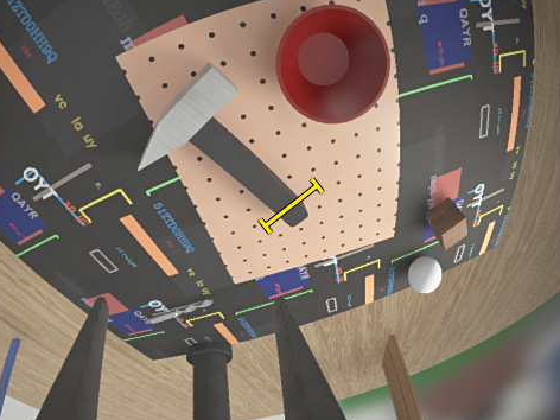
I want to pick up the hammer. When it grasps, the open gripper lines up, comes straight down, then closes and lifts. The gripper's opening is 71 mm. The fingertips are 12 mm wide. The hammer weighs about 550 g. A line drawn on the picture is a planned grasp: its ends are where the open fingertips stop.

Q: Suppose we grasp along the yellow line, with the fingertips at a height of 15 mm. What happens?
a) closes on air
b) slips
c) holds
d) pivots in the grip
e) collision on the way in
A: d
